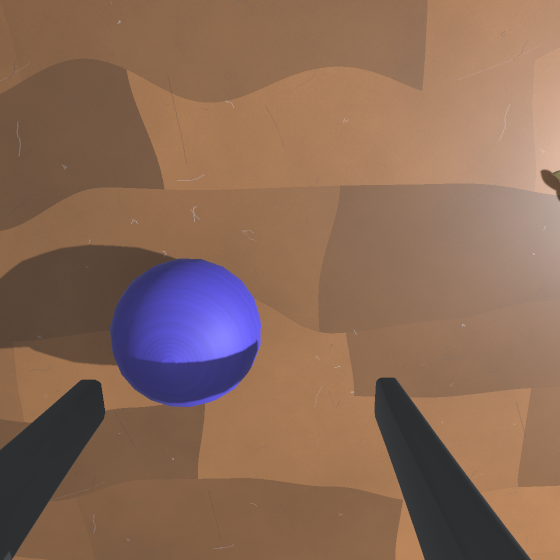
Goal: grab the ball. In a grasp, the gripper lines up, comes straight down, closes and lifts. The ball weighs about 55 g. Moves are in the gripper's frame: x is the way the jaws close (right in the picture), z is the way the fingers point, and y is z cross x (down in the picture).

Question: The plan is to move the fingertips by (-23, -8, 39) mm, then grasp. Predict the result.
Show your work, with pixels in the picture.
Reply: Open fingertips: (83, 327) and (296, 326)
Their height above the table: 23 mm
Way in: clear.
The fingers overlap it by 33 mm from their tips.
Width at the pads: 55 mm
Once gripped, the pads press on it head-on.
Weight: about 55 g
Center of mass: (188, 331), 0 mm horizontally from the middle of where it's gripped
The pads can hold that.
Answer: It's held firmly, and lifts cleanly.

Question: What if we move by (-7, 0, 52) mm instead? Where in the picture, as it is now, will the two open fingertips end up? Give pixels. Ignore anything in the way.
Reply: (138, 332) and (333, 330)

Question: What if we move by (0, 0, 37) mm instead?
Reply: (142, 346) and (354, 345)

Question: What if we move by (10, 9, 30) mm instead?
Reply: (164, 376) and (383, 374)

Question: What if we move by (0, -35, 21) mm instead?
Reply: (116, 272) and (366, 270)
